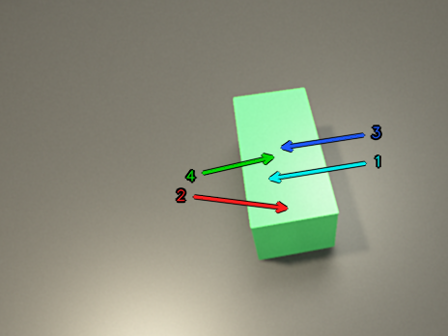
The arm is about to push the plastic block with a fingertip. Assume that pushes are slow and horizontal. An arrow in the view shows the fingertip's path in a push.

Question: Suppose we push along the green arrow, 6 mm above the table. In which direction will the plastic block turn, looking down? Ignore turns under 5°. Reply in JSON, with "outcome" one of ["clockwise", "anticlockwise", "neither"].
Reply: {"outcome": "clockwise"}
